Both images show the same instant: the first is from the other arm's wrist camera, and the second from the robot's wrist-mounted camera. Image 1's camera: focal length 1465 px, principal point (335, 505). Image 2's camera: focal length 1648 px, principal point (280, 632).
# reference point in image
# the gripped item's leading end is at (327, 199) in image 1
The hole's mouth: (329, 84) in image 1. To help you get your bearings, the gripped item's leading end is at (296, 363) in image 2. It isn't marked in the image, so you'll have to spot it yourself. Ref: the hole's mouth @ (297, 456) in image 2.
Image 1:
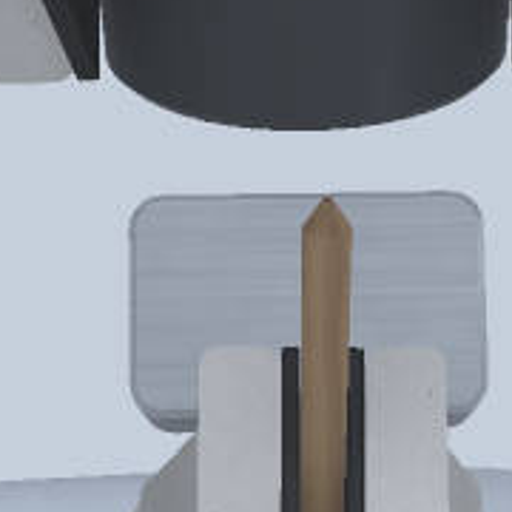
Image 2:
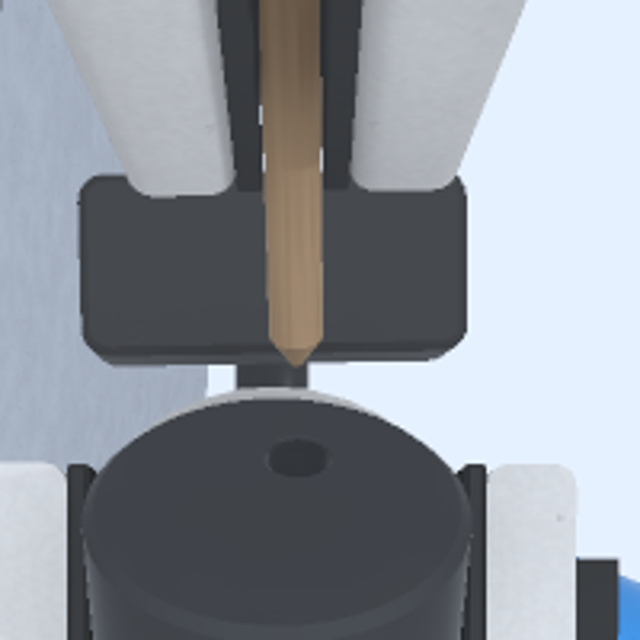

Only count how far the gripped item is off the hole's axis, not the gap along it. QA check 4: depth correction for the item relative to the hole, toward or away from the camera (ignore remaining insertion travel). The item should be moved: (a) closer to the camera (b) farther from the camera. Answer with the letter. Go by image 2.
b
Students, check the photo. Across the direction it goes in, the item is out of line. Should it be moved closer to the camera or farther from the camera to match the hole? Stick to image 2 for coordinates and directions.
Farther
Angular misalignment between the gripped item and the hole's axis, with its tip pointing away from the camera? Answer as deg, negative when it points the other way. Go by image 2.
-1
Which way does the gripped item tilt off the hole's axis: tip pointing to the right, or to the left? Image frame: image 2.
right
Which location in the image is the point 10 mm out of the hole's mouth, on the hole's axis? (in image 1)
(331, 197)
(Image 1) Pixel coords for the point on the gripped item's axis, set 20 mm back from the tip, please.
(324, 394)
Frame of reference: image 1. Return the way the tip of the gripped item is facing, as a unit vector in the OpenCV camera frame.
[0.02, -0.81, -0.59]
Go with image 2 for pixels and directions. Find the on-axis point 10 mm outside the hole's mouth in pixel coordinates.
(299, 361)
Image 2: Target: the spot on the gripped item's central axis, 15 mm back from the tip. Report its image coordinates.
(293, 197)
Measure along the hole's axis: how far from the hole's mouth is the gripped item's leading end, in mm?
11 mm
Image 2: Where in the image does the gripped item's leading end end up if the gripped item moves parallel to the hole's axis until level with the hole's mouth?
(295, 470)
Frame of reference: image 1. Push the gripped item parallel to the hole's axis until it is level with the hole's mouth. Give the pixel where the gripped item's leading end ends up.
(326, 75)
